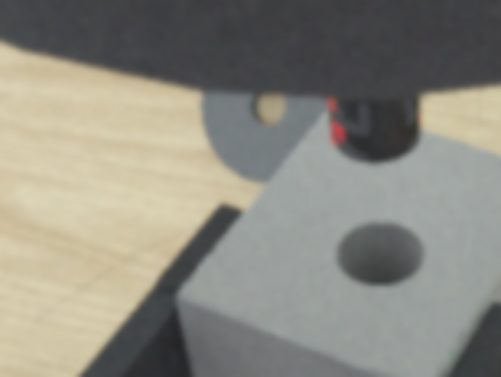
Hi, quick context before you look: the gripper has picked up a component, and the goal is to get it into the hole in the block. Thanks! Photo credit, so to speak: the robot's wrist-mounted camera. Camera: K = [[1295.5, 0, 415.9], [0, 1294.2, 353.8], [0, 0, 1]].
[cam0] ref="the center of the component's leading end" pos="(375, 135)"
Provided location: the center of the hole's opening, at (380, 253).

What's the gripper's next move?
It's lined up and straight, so guide it straight in.
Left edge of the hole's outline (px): (336, 254)
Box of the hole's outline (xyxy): [336, 221, 424, 286]
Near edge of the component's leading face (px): (377, 165)
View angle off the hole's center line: 43°
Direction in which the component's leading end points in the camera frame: [0.00, 0.63, 0.78]

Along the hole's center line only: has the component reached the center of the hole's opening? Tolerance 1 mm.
No
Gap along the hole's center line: 19.8 mm
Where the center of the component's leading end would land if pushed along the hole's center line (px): (380, 253)
